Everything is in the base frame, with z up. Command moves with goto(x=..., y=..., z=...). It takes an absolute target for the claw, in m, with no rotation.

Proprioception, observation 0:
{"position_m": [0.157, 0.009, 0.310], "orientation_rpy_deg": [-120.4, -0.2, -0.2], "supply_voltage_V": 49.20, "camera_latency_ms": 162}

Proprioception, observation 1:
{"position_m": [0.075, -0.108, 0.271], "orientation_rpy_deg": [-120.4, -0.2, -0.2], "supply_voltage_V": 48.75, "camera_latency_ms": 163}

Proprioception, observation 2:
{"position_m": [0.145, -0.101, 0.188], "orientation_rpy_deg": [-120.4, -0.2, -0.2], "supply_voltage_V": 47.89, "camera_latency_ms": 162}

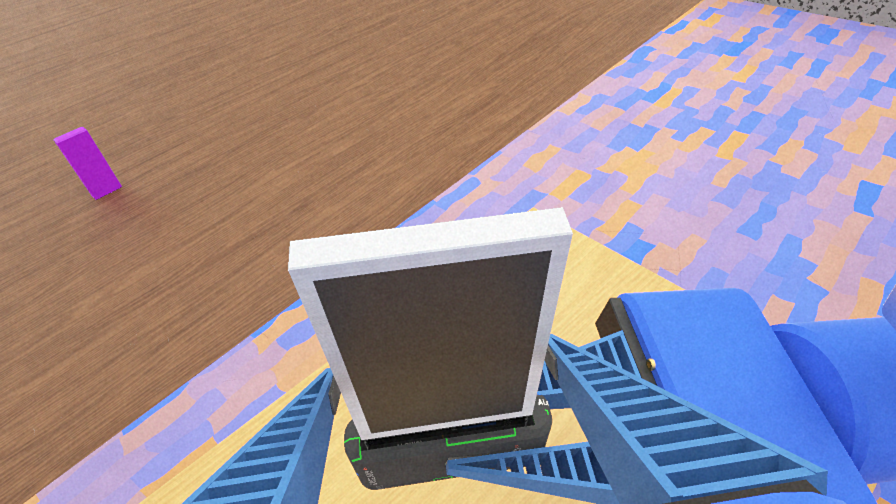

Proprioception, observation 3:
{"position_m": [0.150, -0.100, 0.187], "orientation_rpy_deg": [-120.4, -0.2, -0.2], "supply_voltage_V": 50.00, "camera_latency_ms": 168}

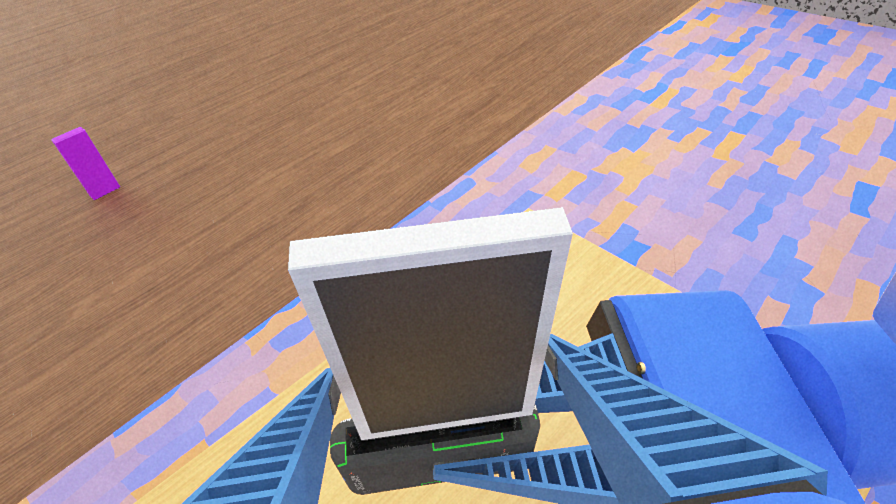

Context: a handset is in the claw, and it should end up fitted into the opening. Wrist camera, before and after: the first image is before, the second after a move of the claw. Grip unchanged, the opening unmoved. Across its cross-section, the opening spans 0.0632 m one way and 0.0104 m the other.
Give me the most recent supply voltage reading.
50.00 V
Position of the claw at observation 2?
[0.145, -0.101, 0.188]
